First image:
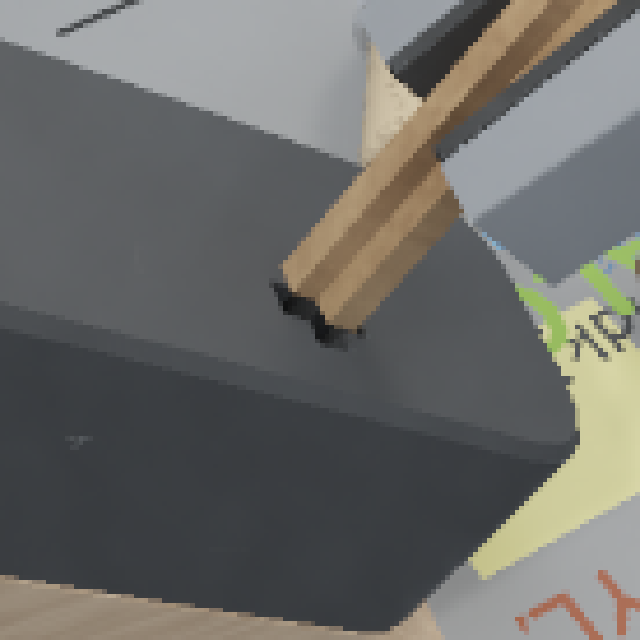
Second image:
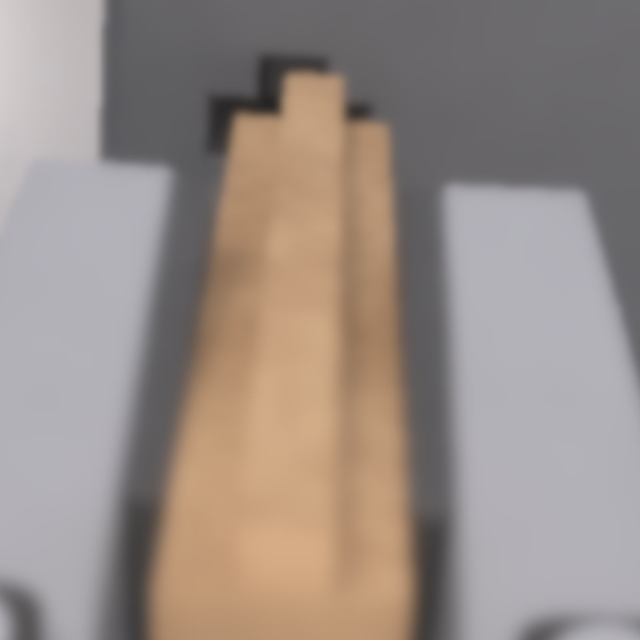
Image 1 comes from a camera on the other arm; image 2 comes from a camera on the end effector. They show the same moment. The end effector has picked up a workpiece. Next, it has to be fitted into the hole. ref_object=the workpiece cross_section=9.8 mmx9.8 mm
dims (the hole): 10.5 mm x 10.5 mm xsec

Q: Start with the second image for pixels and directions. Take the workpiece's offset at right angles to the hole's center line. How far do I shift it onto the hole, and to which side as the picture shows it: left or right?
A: 1.5 mm to the left
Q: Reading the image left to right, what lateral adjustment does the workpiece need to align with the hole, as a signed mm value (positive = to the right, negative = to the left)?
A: -1.5 mm
